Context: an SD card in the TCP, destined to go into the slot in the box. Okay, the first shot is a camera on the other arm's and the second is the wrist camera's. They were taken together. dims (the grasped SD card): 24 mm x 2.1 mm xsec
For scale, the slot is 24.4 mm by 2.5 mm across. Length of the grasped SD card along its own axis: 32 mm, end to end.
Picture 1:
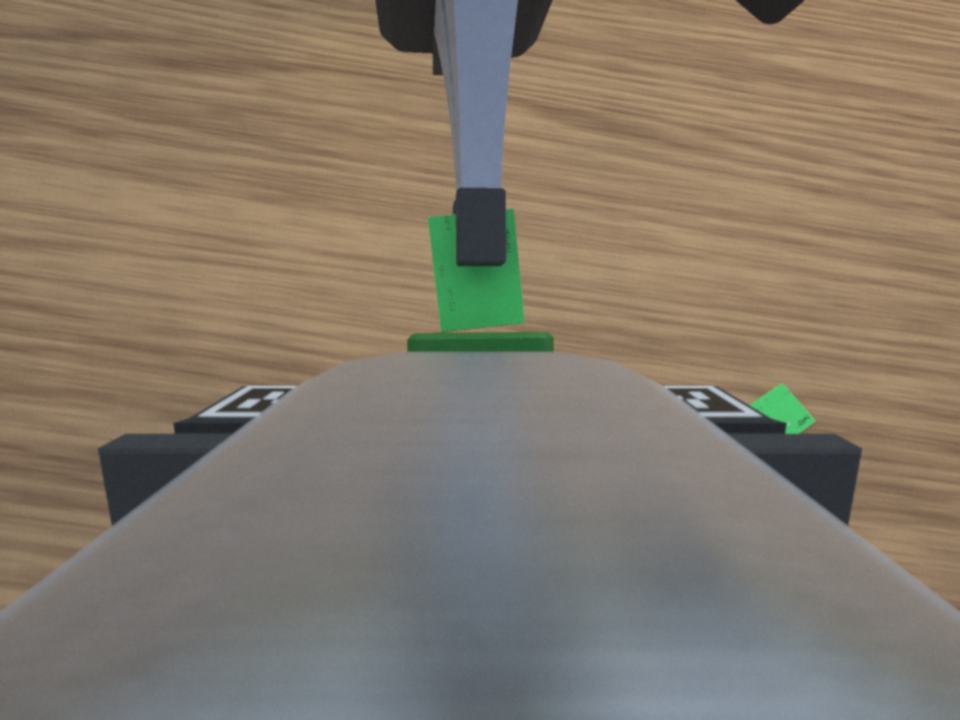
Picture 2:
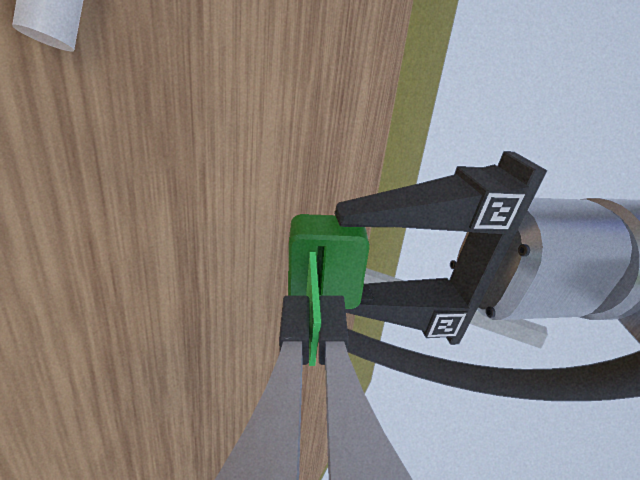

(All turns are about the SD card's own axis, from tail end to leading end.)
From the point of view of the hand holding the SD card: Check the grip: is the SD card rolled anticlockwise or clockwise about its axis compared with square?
Clockwise

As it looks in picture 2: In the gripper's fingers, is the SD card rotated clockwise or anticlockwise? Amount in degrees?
4 degrees clockwise

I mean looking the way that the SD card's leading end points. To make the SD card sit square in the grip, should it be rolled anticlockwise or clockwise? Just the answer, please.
Anticlockwise
